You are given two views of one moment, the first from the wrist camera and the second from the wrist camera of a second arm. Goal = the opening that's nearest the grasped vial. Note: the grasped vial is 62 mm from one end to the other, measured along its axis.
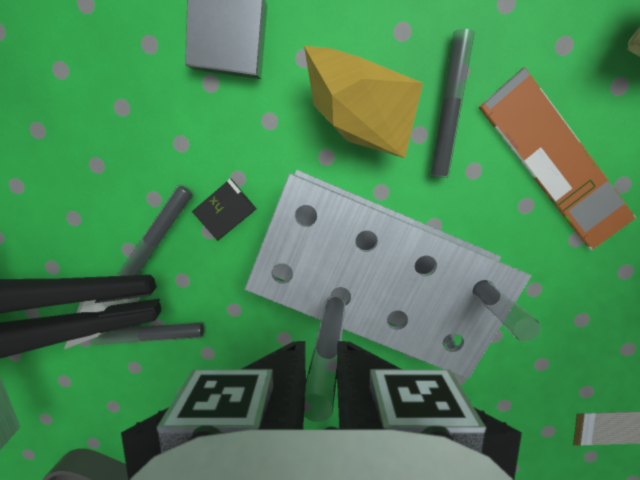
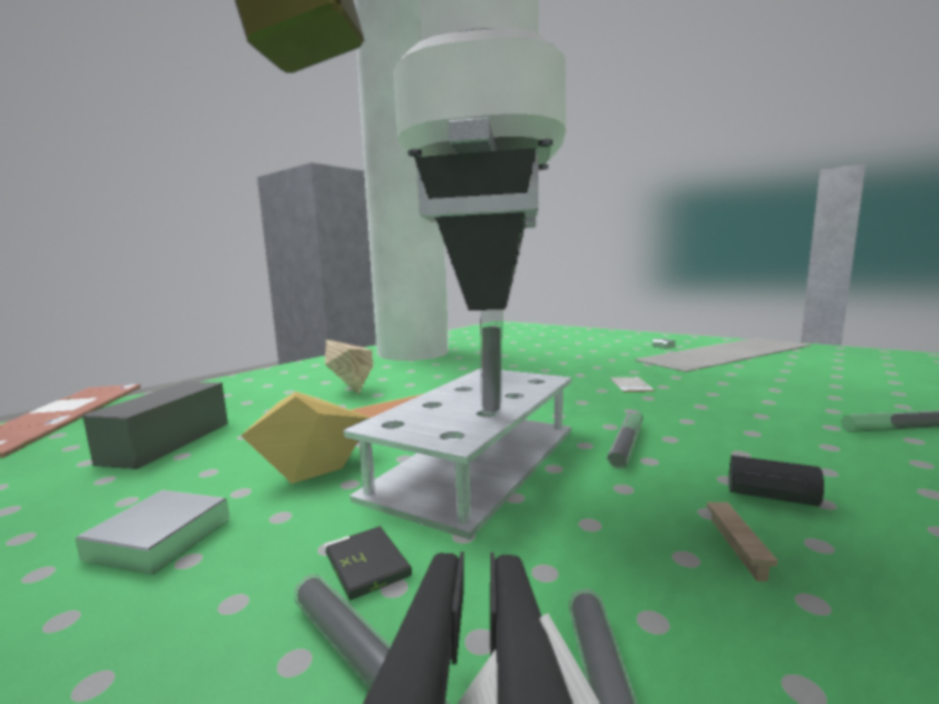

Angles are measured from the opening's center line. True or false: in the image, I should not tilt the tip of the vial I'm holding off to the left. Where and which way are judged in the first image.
False

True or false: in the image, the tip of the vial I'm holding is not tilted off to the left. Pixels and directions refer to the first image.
True

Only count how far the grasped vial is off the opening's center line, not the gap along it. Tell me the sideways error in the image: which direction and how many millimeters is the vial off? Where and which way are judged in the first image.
Left, 2 mm

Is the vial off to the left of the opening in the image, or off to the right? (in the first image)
It's off to the left.

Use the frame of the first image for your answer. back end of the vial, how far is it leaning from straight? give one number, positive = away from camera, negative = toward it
+2°

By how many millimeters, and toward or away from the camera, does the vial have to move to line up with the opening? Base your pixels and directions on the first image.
2 mm toward the camera.

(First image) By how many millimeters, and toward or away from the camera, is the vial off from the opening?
2 mm away from the camera.

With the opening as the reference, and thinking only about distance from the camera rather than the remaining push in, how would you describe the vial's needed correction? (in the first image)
Closer to the camera
